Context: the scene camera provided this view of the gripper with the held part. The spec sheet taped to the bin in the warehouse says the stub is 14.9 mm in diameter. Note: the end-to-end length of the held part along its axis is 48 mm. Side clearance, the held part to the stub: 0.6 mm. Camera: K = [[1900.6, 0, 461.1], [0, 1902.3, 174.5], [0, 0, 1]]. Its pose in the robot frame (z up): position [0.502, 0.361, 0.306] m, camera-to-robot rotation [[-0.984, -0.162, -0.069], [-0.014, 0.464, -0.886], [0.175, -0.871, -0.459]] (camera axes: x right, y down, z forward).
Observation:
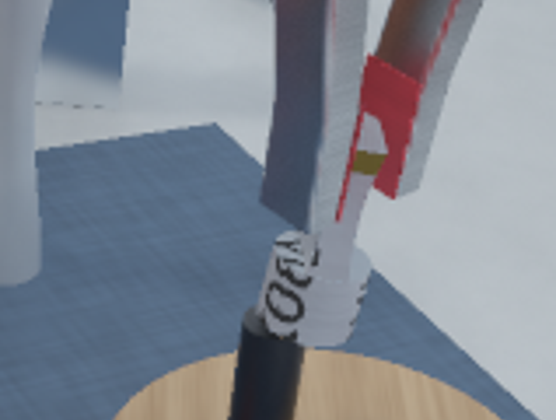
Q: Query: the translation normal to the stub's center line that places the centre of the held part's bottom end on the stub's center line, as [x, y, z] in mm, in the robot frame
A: [6.2, 0.3, 0.0]
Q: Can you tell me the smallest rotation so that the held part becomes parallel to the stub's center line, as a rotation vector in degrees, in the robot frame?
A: [-2, 6, 0]
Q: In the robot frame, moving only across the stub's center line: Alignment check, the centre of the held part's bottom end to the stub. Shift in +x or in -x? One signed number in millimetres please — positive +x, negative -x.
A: +6.2
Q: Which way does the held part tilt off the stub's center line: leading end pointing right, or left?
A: Left
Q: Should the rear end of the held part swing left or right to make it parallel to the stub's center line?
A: Left
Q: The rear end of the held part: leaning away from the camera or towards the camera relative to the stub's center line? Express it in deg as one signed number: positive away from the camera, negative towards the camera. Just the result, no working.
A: +2
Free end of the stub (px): (276, 321)
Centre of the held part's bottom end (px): (304, 320)
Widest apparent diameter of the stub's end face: 68 px
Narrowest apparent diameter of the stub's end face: 36 px
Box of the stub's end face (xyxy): [242, 303, 309, 340]
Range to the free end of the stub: 42.3 cm
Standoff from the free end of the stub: 1.3 mm
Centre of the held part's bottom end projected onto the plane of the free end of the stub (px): (303, 325)
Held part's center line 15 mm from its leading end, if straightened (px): (314, 262)
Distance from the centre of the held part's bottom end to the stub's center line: 6.2 mm
